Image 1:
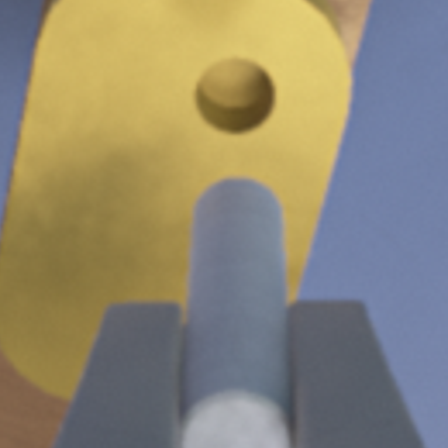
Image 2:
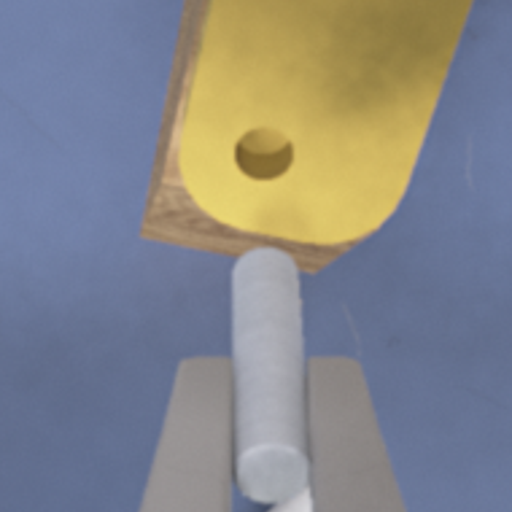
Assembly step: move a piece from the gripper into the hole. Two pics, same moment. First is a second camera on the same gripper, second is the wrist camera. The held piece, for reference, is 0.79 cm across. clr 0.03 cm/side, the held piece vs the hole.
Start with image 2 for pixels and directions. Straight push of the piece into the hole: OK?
Yes. It's lined up and straight, so push it straight in.
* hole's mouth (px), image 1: [235, 96]
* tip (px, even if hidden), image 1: [238, 216]
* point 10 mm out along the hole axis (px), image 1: [236, 130]
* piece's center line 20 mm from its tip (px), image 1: [237, 324]
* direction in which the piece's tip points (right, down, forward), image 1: [-0.01, -0.42, 0.91]
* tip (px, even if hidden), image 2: [265, 273]
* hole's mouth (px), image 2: [264, 154]
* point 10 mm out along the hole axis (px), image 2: [264, 189]
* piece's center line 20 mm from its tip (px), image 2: [268, 372]
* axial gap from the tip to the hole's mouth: 30.9 mm
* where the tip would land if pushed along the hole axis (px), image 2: [263, 154]
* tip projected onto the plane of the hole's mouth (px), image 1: [235, 96]
